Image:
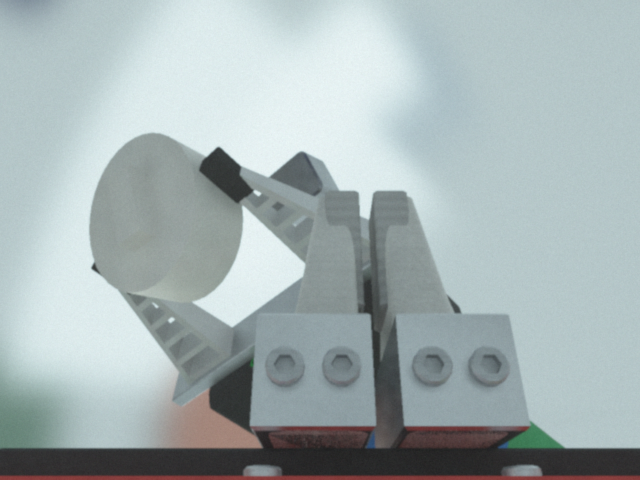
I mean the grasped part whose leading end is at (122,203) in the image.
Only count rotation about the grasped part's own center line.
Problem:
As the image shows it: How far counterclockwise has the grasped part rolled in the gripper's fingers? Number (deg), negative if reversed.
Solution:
-5

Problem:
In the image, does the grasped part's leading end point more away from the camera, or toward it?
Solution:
toward

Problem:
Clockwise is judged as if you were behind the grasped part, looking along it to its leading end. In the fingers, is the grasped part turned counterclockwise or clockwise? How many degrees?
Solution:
counterclockwise, 5°

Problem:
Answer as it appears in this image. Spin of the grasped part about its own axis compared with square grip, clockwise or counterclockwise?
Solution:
clockwise
